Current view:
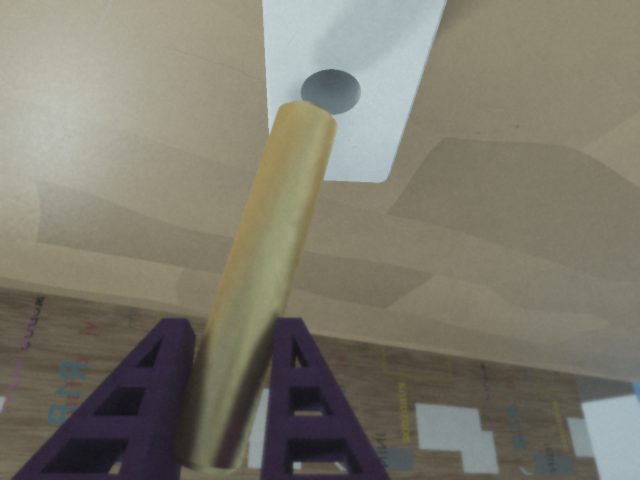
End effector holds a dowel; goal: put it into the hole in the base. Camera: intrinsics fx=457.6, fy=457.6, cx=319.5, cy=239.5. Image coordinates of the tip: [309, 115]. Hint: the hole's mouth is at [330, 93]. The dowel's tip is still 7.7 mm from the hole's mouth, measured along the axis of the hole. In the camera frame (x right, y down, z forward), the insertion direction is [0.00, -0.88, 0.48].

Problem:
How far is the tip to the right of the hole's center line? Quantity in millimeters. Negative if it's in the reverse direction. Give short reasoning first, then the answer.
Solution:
Tip at [309, 115], hole at [330, 93]
Gap along the axis ≈ 7.7 mm
Pushed straight in, it lands at [309, 88]
Its miss has a component of 21.1 px to the left
Scale that way ≈ 4.68 px/mm
Offset = 21.1 / 4.68 = 4.5 mm
Final answer: -4.5
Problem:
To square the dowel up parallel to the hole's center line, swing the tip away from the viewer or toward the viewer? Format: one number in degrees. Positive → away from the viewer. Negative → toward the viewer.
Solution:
12
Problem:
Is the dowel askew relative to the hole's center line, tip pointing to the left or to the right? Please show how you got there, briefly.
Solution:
Tip at [309, 115]
50 mm back along its center line: [234, 359]
If it were straight, that would be at [304, 361]
The difference has a component of 77.2 px to the left
At about 6.11 px/mm, that's 77.2 / 6.11 = 12.6 mm
Its tail end leans asin(12.6 / 50) = 15° that way, so its tip points to the right
Final answer: Right
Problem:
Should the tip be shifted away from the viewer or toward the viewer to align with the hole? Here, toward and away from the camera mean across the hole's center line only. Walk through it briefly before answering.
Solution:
Tip at [309, 115], hole at [330, 93]
Gap along the axis ≈ 7.7 mm
Pushed straight in, it lands at [309, 88]
Its miss has a component of 4.9 px toward the viewer
Scale that way ≈ 3.57 px/mm
Offset = 4.9 / 3.57 = 1.4 mm
Final answer: Away
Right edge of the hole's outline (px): [361, 93]
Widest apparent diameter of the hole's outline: 60 px
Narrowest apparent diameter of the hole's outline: 46 px
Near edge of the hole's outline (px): [331, 69]
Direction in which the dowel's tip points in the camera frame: [0.26, -0.93, 0.27]
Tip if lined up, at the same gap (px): [331, 120]
